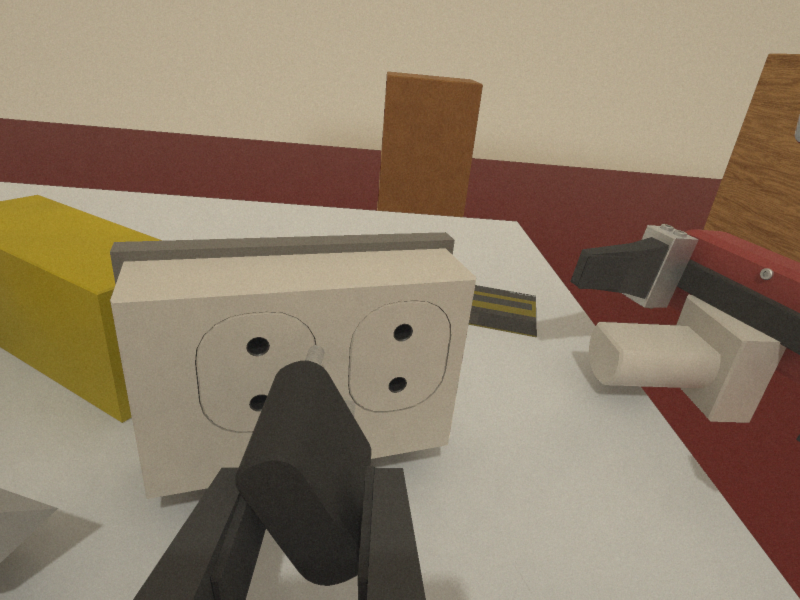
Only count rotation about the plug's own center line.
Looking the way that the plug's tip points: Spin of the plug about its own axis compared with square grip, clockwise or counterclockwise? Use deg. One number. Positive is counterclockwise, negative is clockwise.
25

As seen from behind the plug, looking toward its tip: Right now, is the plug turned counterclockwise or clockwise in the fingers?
counterclockwise

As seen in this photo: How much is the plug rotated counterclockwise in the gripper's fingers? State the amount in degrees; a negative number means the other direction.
25

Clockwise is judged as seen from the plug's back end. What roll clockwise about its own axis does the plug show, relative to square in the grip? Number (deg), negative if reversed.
-25
